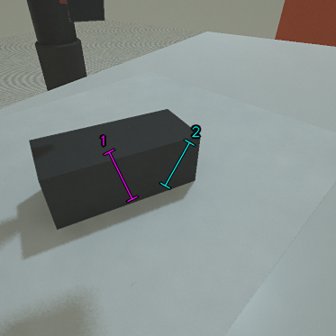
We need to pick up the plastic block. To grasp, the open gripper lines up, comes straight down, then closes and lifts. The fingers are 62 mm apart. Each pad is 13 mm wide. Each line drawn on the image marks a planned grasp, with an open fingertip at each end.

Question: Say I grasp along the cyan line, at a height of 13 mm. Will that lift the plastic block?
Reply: No.
